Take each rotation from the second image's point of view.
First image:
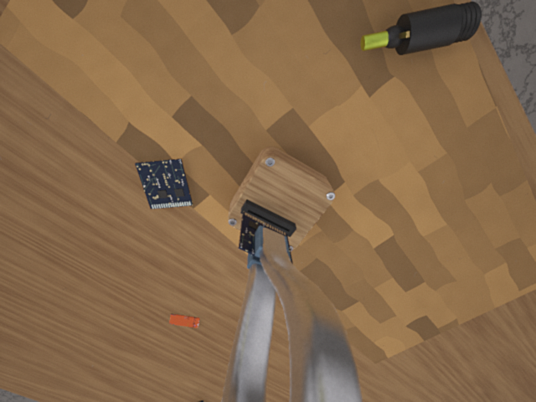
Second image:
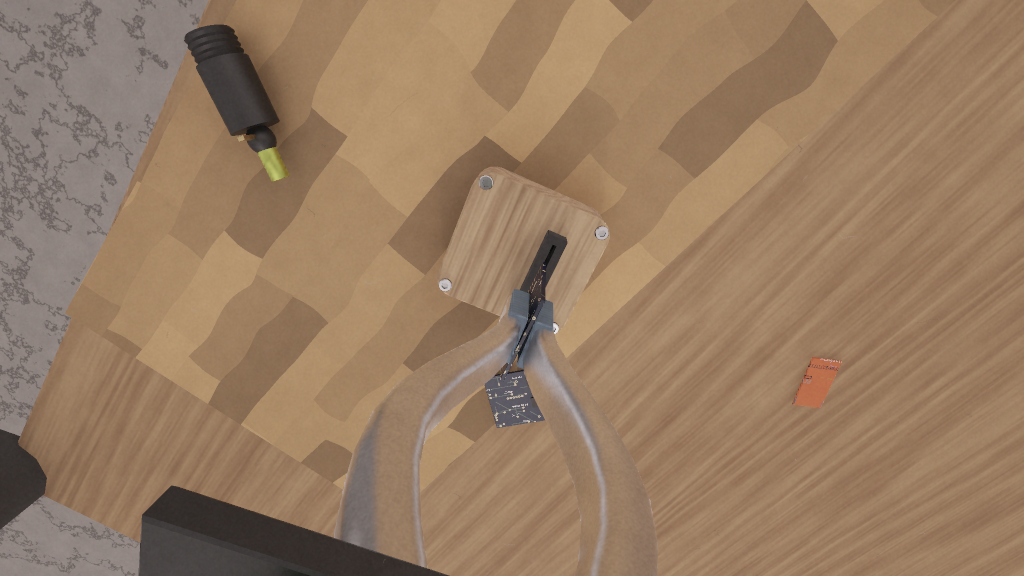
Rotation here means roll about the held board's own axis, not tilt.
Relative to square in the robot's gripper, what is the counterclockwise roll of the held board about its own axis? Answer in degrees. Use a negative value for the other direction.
-4
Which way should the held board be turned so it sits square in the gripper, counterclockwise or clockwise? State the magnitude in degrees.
counterclockwise, 4°
